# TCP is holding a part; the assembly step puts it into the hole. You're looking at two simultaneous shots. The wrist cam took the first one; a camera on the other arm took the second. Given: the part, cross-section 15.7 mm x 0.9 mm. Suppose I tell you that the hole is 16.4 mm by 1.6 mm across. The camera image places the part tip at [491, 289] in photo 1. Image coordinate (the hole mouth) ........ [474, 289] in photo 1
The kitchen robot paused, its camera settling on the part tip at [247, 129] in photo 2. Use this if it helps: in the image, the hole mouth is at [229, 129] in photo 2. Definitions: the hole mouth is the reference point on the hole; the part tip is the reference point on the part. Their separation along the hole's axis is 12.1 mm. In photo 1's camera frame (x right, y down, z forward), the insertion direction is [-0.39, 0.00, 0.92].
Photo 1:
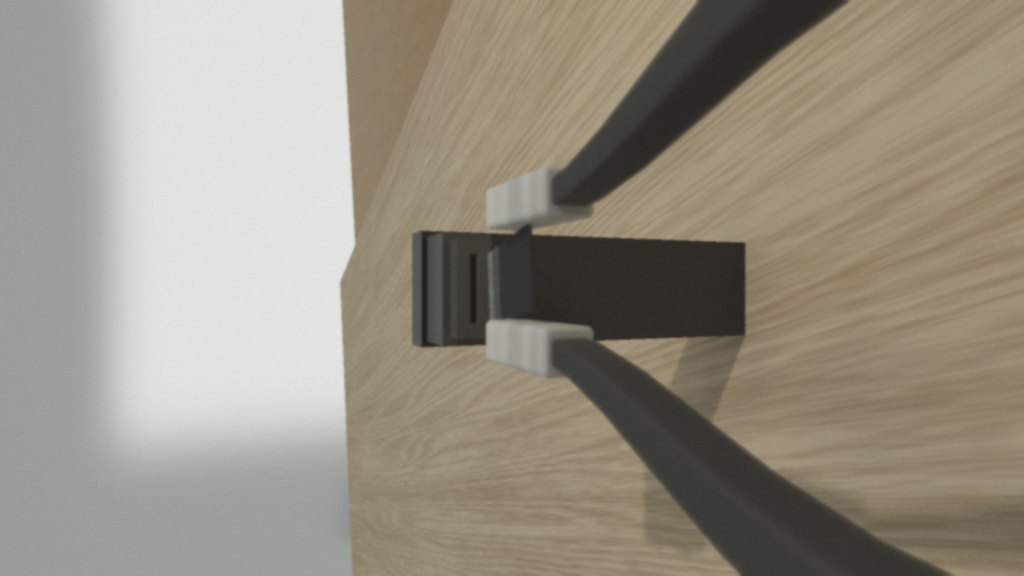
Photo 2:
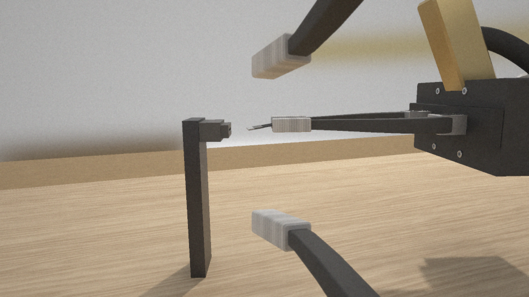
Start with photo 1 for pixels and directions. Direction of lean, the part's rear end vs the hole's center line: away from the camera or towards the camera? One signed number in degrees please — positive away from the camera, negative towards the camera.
-8
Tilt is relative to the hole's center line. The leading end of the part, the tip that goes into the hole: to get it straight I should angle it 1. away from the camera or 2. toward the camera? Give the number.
2
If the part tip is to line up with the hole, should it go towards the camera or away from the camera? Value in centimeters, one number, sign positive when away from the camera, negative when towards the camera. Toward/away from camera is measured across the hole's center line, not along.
0.03
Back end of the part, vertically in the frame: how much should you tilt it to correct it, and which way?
7°, down
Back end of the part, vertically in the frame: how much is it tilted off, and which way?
7°, up
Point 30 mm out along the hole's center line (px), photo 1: [525, 289]
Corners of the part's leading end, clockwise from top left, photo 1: [487, 254], [491, 254], [494, 324], [490, 325]
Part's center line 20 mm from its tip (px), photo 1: [513, 276]
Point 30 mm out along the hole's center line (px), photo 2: [273, 129]
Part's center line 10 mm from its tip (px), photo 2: [261, 126]
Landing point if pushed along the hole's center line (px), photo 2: [229, 129]
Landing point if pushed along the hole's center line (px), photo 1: [472, 289]
